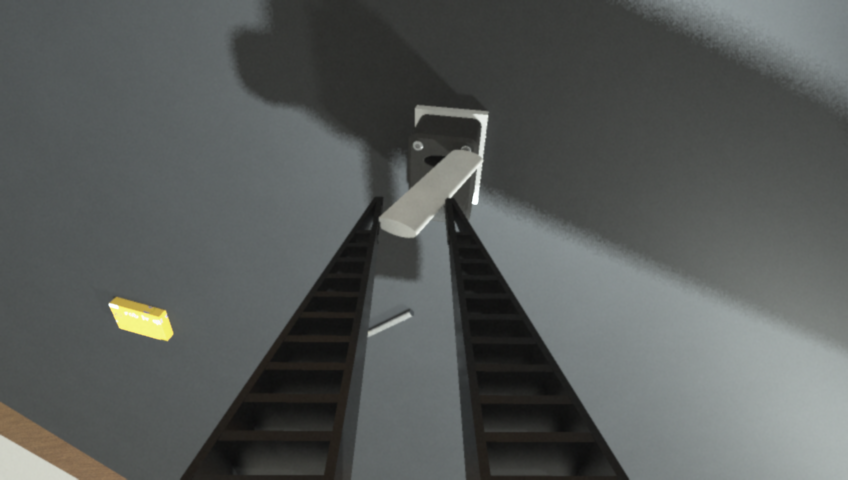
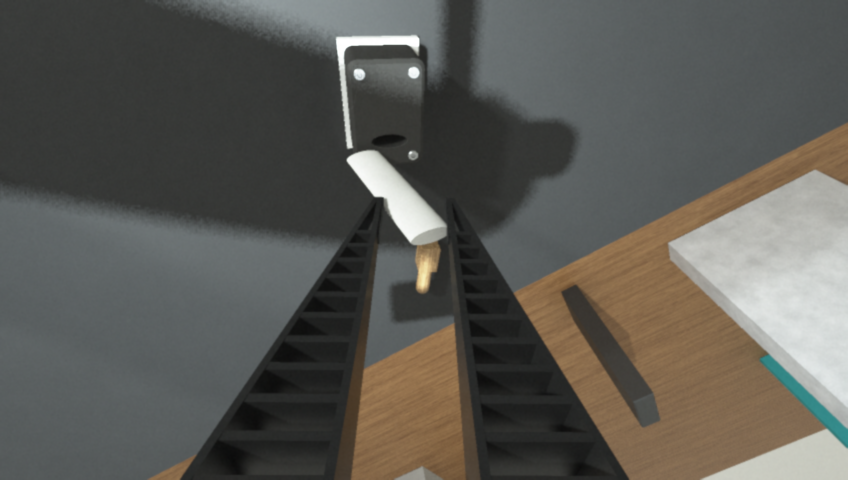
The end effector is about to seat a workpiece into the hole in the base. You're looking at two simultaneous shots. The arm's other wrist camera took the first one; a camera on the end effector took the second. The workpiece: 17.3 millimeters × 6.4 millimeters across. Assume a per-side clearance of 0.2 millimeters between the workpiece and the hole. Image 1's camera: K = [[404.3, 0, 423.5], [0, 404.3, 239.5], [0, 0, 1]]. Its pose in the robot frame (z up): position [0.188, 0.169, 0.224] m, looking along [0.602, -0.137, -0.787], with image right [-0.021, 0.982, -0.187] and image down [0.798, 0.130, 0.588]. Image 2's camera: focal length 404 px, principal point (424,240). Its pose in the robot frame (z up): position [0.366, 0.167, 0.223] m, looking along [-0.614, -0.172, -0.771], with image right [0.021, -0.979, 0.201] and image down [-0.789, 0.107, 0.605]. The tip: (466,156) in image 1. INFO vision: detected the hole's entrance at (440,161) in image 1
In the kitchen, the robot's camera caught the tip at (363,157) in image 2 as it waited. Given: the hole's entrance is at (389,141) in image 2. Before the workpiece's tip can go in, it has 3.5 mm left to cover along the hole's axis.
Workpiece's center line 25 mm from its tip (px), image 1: (445,177)
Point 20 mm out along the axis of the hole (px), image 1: (433,180)
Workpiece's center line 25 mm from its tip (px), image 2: (383,180)
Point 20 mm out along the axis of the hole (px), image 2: (395,159)
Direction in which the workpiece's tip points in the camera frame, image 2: [-0.46, -0.56, 0.69]
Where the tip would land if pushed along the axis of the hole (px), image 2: (363,154)
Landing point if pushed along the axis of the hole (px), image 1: (467,154)
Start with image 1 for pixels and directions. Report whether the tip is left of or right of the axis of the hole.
Right
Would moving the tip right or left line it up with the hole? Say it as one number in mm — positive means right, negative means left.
-11.9
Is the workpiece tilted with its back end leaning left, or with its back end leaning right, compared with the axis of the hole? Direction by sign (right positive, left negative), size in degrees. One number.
-15.8
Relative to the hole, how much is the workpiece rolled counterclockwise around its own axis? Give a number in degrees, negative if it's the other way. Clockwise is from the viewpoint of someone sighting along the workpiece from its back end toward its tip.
0.0
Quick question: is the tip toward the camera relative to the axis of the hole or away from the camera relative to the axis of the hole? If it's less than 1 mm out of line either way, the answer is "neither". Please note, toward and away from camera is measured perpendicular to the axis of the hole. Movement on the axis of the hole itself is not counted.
Toward
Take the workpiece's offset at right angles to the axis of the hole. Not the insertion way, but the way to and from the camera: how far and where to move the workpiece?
8.5 mm farther from the camera
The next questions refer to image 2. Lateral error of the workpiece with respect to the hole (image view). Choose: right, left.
Left
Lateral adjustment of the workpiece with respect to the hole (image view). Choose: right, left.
Right
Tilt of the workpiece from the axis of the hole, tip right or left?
Left
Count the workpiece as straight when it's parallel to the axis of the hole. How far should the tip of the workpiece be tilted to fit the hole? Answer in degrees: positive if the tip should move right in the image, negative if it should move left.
+15.6°
